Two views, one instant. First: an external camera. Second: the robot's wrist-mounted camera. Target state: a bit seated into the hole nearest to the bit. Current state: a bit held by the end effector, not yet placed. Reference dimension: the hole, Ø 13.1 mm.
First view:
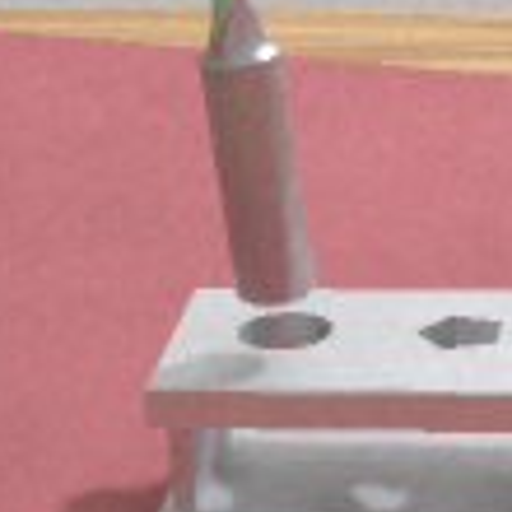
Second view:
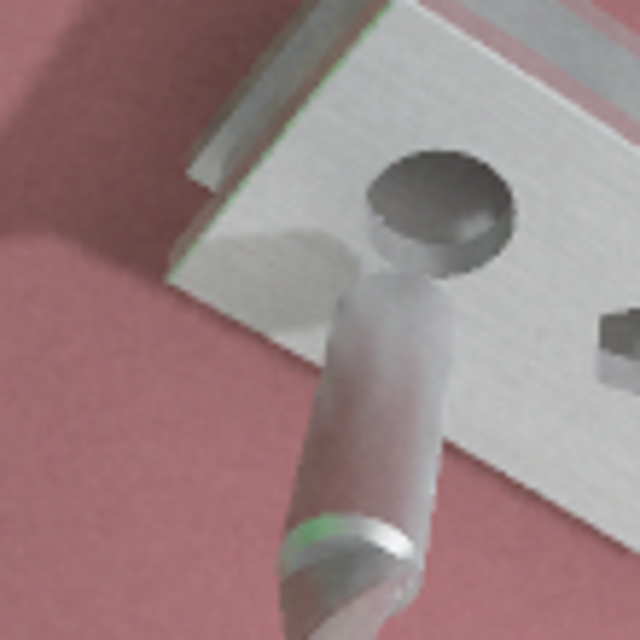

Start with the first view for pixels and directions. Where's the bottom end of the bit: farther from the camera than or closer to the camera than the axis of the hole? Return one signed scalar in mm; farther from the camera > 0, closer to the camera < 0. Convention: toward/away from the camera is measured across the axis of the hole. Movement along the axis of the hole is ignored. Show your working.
The first view: leading end at (277, 295), hole at (284, 330)
The second view: leading end at (398, 316), hole at (439, 215)
Let g be the gap along the axis, d the offset away from the first view's camera, and s the offset to the right in the first view
s ≈ -0.7 mm
In the first view it looks 4.7 mm out along the axis: 0.93 g + 0.38 d = 4.7
In the second view it looks 8.7 mm out along the axis: 0.52 g - 0.78 d + 0.36 s = 8.7
Solving: g = 7.7 mm, d = -6.4 mm
Final answer: -6.4

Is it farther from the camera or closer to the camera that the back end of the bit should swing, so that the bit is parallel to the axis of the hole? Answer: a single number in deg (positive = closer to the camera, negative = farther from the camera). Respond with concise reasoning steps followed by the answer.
If it were straight, the bit would be seen about 68° from end-on
It's seen about 67° from end-on
Its back end leans 68 - 67 = 1° closer to the camera, so its leading end points farther from the camera
Final answer: -1

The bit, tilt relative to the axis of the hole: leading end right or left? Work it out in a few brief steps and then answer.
Leading end at (277, 295)
30 mm back along its center line: (243, 81)
If it were straight, that would be at (262, 77)
The difference has a component of 19.4 px left
At about 7.82 px/mm, that's 19.4 / 7.82 = 2.5 mm
Its back end leans asin(2.5 / 30) = 5° that way, so its leading end points right
Final answer: Right
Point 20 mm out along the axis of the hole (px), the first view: (275, 190)
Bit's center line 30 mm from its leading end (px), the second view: (355, 537)
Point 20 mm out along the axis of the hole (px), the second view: (437, 345)
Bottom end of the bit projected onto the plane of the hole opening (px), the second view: (399, 268)
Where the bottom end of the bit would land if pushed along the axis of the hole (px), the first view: (280, 349)
